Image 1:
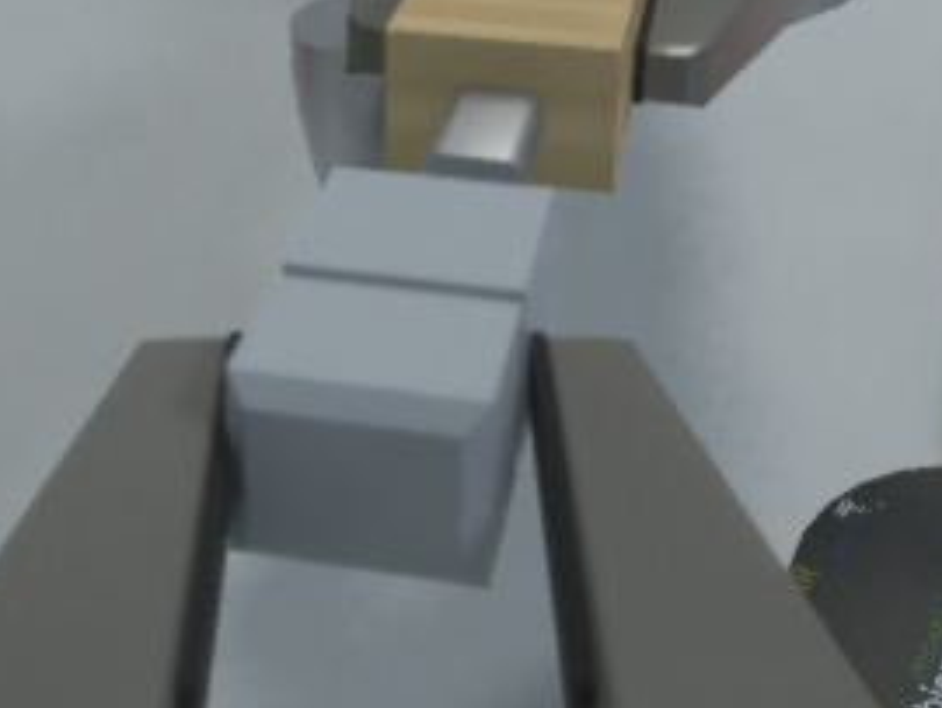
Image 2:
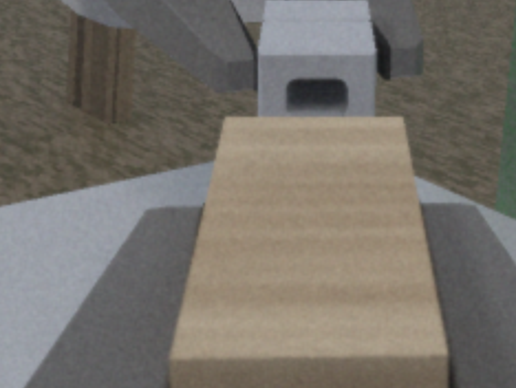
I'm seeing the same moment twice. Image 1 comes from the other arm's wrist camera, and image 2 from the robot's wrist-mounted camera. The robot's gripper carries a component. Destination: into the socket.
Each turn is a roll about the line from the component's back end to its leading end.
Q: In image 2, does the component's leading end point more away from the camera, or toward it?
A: Away
